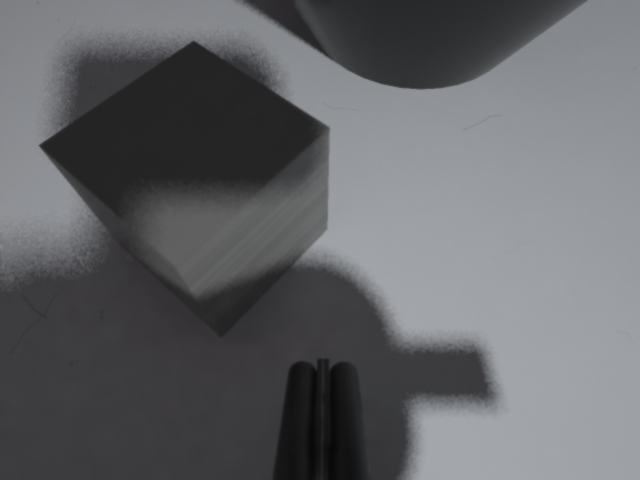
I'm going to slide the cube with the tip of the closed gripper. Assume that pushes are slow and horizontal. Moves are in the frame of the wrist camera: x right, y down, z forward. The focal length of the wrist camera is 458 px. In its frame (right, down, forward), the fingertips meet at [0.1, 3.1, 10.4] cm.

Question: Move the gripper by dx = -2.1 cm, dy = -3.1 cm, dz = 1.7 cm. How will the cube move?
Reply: It slides along with almost no turn.
